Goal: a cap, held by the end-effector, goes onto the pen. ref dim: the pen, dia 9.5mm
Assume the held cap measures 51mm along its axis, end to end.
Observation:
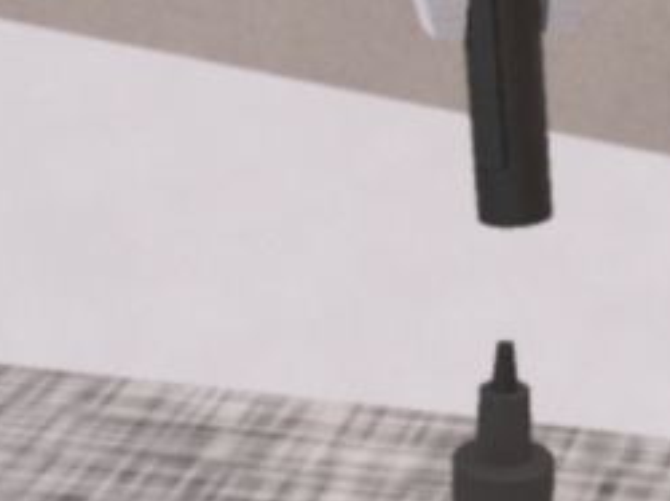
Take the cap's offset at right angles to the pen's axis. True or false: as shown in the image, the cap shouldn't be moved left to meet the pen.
False

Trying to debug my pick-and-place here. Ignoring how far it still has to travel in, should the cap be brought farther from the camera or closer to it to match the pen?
Closer

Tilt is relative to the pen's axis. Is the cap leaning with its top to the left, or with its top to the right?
Top to the left

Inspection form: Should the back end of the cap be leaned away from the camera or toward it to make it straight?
The back end should be leaned 4° toward the camera.

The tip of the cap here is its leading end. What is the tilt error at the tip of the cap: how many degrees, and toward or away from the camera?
4° toward the camera

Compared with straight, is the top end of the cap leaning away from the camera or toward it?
Away
